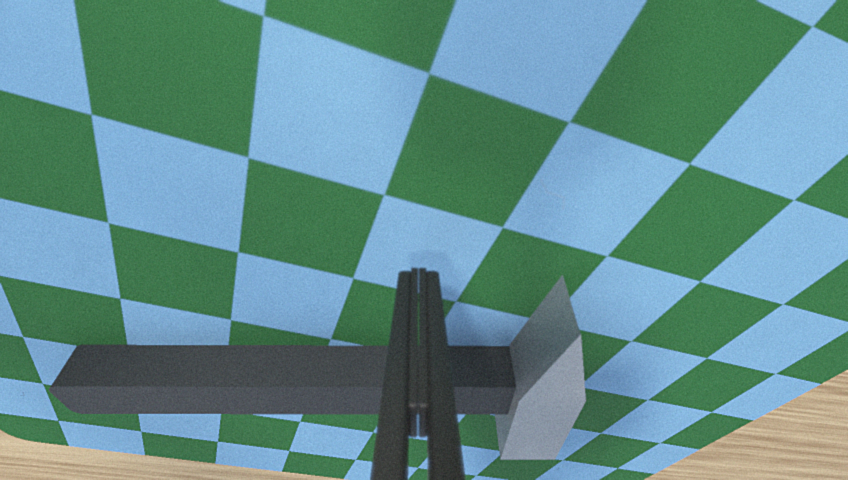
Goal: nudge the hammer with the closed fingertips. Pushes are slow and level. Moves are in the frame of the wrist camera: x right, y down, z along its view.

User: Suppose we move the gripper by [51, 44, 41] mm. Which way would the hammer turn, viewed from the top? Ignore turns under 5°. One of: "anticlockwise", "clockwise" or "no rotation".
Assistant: clockwise
